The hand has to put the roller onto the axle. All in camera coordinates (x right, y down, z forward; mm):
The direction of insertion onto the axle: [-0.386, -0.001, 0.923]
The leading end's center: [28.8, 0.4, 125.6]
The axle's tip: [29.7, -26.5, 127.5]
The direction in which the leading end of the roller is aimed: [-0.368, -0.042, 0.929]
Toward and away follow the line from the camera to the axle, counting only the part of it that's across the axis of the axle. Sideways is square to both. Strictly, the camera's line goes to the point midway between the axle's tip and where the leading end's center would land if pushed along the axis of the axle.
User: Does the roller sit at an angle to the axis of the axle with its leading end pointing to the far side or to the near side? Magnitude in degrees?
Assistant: far side, 1.5°

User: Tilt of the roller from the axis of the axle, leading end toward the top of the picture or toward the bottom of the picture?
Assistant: up

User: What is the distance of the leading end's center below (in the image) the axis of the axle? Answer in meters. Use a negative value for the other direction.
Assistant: 0.0263

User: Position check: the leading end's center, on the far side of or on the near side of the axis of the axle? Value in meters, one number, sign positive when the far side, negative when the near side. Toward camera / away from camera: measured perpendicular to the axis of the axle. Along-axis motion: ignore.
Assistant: -0.0061
